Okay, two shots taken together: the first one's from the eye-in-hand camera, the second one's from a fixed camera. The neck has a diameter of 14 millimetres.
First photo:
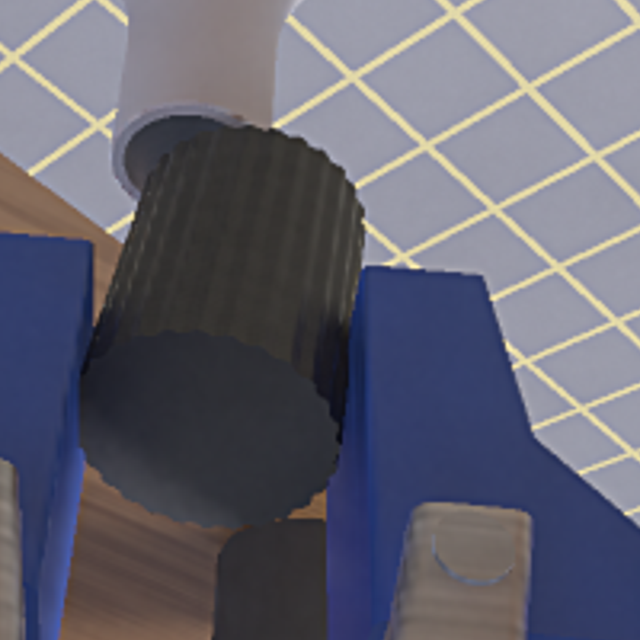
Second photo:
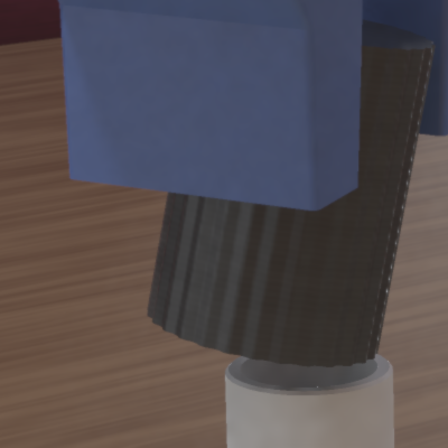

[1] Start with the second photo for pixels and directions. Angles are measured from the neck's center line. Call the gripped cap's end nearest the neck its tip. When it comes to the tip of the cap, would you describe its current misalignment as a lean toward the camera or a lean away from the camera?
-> Toward

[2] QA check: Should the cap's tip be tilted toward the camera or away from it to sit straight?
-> The tip should be tilted 2° away from the camera.

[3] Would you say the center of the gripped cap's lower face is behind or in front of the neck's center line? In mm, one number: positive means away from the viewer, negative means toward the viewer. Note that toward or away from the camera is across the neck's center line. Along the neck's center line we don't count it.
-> -4

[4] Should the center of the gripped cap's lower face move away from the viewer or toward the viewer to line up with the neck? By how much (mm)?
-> 4 mm away

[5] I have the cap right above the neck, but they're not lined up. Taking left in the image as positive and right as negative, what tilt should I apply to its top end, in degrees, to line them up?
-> 11°

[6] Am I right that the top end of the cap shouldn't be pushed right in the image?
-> Yes

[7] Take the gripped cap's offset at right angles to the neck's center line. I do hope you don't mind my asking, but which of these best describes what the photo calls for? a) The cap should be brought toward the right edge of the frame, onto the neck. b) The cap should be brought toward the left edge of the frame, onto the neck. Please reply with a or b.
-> a

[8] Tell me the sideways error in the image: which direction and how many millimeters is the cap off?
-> Left, 4 mm
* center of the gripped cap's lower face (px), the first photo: [251, 221]
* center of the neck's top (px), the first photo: [189, 164]
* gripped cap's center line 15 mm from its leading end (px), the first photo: [224, 336]
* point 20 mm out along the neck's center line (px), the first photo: [171, 346]
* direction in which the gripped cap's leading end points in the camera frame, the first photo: [0.21, -0.59, 0.78]
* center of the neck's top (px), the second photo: [308, 366]
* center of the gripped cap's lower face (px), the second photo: [262, 330]
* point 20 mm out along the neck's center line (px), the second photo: [303, 131]
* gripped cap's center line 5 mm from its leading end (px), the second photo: [273, 271]
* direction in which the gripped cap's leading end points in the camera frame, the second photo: [-0.18, 0.98, 0.12]
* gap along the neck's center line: 4 mm
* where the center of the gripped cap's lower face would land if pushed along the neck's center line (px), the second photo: [263, 383]
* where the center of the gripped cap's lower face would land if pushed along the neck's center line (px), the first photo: [253, 183]

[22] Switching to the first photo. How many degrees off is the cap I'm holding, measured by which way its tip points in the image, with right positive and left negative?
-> 6°
